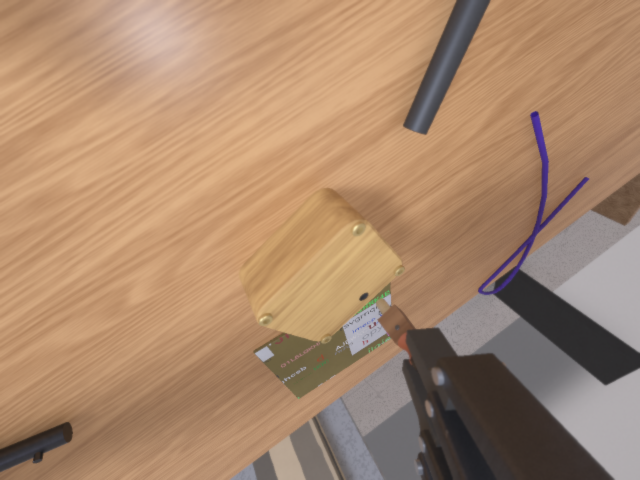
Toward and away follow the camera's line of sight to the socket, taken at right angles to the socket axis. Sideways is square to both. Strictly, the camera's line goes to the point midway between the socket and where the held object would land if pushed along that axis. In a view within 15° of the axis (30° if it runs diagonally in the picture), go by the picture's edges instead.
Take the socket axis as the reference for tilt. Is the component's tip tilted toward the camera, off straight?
No.
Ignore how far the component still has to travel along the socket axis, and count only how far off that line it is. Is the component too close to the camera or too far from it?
Too close
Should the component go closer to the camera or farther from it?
Farther
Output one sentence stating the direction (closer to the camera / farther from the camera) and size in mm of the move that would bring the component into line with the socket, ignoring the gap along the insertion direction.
Move it 4 mm farther from the camera.
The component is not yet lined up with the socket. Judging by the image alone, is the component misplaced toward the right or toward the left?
Toward the right
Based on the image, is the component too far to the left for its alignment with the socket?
No
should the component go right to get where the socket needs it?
no
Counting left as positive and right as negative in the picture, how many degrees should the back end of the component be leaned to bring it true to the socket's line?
-2°
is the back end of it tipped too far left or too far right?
left
